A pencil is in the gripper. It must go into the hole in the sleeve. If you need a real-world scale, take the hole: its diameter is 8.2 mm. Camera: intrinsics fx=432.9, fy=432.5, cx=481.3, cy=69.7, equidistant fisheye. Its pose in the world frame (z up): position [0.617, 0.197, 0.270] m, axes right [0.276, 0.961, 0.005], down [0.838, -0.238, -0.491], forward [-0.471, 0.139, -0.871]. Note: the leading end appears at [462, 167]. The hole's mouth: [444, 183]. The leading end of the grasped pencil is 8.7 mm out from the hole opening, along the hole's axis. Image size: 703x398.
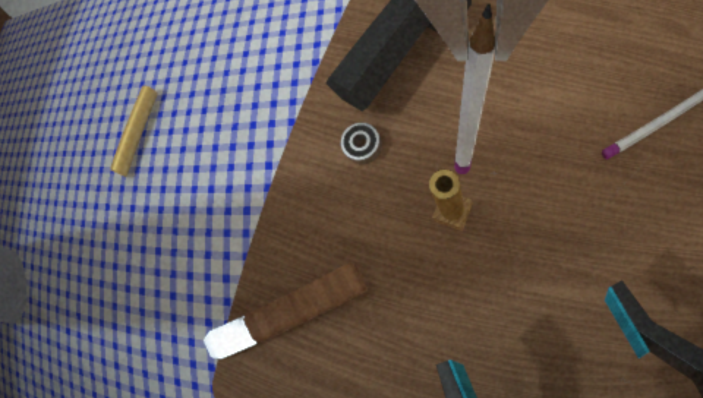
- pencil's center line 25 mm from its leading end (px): [465, 149]
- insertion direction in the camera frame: [0.00, 0.49, 0.87]
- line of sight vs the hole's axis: 15 degrees
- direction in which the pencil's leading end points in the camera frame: [-0.09, 0.49, 0.87]
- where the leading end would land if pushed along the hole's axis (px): [462, 172]
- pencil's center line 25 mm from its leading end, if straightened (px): [459, 149]
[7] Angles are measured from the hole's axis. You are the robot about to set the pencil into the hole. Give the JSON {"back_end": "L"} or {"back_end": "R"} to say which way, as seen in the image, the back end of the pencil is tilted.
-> {"back_end": "R"}
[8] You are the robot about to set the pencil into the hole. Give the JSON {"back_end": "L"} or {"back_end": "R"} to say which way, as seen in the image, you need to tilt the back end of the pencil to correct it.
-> {"back_end": "L"}
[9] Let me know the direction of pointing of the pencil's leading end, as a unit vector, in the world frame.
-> [-0.02, -0.08, -1.00]
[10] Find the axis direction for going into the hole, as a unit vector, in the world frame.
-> [0.00, 0.00, -1.00]
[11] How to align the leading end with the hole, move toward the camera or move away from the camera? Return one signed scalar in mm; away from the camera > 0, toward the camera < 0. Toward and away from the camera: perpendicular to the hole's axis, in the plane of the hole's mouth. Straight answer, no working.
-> -3.5
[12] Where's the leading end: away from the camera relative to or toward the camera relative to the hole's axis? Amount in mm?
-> 3.5 mm away
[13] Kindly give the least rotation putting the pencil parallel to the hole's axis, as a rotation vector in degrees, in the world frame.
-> [5, -1, 0]
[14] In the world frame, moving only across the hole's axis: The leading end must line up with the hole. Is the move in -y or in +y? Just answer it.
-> -y
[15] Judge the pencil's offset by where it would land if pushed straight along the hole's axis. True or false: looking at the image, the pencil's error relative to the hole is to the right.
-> True
